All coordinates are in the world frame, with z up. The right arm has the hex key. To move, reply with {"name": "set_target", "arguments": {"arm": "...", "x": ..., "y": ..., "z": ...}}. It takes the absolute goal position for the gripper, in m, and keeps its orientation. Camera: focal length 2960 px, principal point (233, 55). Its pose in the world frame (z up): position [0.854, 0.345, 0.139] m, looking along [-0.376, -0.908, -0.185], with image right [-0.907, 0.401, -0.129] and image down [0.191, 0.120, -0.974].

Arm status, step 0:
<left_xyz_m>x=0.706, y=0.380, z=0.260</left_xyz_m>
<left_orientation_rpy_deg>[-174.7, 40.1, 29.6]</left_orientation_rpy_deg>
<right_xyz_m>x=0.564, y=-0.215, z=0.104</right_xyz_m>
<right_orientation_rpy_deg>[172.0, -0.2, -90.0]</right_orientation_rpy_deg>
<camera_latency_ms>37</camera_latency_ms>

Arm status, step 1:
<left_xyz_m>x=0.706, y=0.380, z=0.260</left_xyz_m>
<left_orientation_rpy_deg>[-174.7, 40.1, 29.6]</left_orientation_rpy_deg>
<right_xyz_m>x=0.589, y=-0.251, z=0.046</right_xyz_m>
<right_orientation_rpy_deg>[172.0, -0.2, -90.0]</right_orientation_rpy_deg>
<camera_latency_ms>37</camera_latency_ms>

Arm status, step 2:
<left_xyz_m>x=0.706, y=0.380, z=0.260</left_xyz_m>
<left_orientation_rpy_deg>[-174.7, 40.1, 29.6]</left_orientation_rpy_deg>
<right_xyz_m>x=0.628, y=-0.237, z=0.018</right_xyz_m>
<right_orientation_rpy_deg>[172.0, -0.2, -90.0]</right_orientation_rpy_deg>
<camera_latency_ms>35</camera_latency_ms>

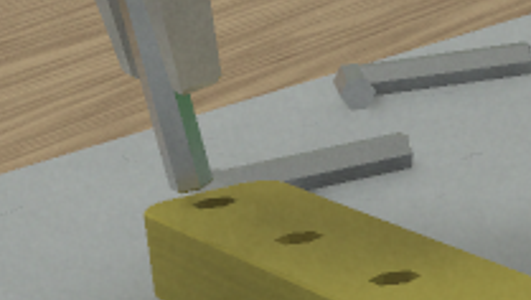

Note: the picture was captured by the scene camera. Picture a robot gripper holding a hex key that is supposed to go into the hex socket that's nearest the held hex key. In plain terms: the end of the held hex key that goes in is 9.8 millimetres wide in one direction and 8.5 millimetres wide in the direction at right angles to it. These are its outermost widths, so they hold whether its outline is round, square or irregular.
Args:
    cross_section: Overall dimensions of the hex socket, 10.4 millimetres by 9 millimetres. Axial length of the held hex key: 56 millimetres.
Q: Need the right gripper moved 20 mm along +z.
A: {"name": "set_target", "arguments": {"arm": "right", "x": 0.628, "y": -0.237, "z": 0.038}}
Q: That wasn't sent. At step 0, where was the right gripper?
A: x=0.564, y=-0.215, z=0.104
